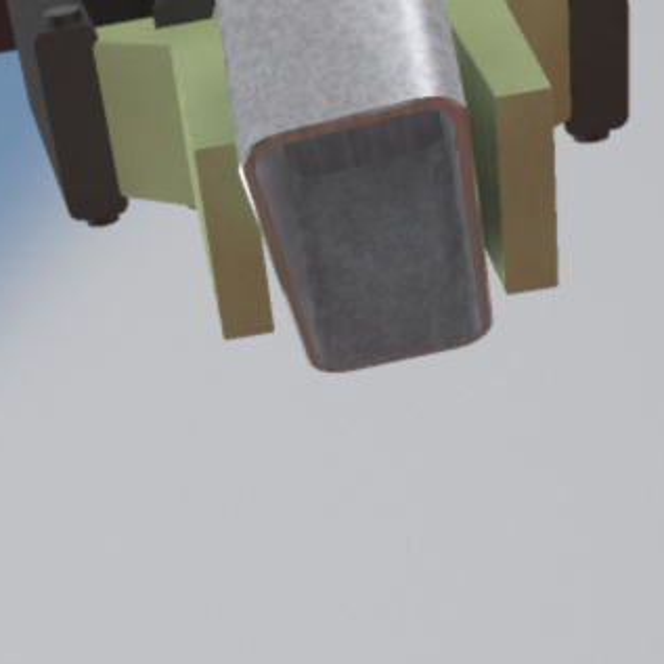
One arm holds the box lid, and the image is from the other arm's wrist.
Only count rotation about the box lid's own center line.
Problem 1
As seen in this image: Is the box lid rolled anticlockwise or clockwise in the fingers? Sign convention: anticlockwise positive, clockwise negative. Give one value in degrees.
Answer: 7
